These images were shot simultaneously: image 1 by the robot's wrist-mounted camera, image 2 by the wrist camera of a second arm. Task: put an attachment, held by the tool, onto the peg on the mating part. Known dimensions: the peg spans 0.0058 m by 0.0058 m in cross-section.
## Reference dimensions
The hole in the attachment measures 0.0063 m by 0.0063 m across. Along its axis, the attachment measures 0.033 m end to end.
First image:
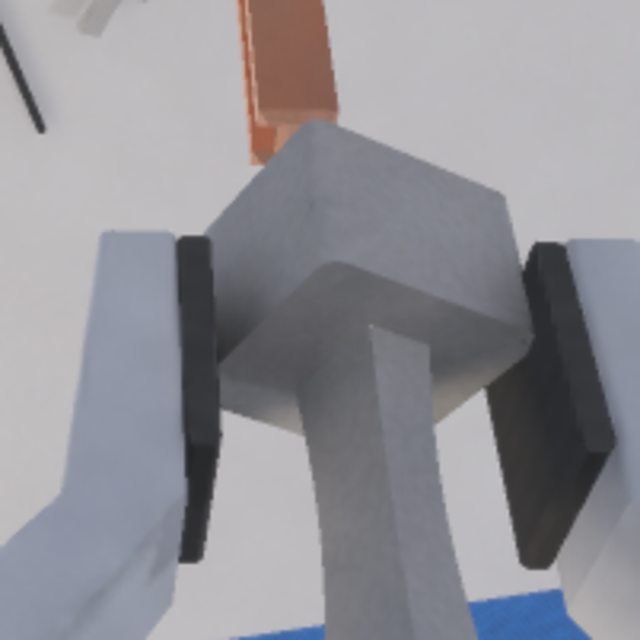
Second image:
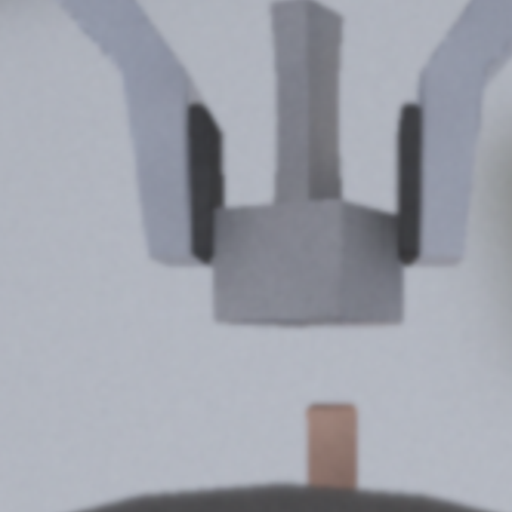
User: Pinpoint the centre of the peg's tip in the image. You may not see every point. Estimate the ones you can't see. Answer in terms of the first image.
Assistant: (294, 145)
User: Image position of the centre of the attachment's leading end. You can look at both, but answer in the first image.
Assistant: (341, 226)
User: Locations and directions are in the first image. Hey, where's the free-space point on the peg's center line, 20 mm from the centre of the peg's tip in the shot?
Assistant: (319, 368)
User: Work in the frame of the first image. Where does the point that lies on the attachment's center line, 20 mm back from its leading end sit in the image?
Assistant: (375, 478)
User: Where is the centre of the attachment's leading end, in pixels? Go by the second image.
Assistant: (310, 324)
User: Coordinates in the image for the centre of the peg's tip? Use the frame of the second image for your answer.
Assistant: (332, 403)
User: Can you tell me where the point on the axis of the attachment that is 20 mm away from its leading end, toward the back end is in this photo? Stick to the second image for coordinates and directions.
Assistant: (308, 135)
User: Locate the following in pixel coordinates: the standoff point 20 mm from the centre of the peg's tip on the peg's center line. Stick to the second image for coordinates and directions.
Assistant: (331, 220)
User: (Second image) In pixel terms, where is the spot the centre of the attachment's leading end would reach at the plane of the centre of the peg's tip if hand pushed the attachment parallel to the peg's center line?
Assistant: (311, 403)
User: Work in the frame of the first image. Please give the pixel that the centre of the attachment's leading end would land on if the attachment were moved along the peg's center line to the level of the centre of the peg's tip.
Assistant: (329, 135)
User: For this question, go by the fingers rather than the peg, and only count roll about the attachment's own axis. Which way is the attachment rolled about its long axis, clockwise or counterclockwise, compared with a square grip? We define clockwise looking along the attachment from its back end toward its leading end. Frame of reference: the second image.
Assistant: clockwise
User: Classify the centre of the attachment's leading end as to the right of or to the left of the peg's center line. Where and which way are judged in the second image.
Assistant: left
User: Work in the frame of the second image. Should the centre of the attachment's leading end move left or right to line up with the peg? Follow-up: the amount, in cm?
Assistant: right, 0.24 cm
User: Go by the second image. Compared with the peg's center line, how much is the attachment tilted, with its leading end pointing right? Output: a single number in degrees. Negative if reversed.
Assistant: 0.0
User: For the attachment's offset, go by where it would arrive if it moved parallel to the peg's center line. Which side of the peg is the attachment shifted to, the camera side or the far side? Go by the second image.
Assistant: The camera side, 1.0 mm.
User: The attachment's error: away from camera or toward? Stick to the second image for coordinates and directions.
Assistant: Toward the camera.
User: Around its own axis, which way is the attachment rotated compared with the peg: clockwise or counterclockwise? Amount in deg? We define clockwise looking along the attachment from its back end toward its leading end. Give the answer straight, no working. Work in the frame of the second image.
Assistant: clockwise, 27.1°
